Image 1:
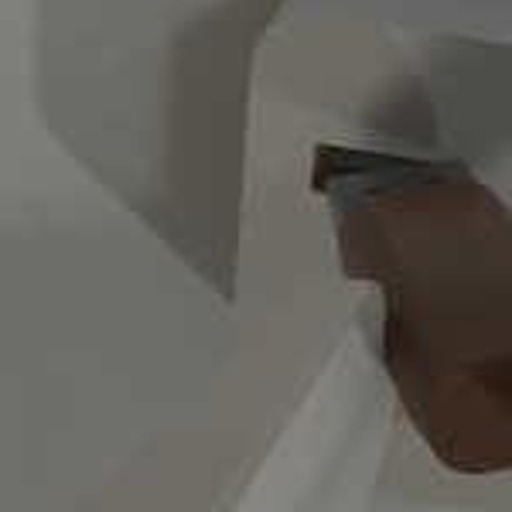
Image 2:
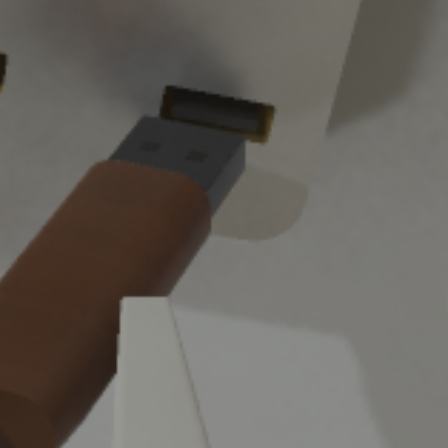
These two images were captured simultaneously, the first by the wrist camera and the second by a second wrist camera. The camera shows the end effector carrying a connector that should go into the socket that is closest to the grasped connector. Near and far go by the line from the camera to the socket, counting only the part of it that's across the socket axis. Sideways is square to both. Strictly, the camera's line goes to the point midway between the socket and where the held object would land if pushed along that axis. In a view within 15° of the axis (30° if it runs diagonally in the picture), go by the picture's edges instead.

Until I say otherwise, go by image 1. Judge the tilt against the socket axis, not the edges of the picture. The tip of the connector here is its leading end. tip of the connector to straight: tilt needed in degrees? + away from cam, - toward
-15°
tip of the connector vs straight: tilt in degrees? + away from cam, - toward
+15°
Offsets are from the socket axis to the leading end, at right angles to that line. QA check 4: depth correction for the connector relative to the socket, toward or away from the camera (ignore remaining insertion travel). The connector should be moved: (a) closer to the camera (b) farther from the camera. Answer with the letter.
b
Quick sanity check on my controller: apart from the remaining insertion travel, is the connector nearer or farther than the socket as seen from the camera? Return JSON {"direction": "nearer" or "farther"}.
{"direction": "nearer"}
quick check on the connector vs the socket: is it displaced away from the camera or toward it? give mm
toward the camera, 1.9 mm
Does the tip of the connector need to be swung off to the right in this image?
Yes.
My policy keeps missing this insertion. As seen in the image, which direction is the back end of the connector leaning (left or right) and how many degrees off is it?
Right, 16 degrees
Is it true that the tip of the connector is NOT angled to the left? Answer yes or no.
no
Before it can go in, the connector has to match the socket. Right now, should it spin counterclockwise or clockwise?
clockwise
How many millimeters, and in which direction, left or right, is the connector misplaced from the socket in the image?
1.7 mm, right
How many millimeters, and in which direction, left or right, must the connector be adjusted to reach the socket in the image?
1.7 mm, left
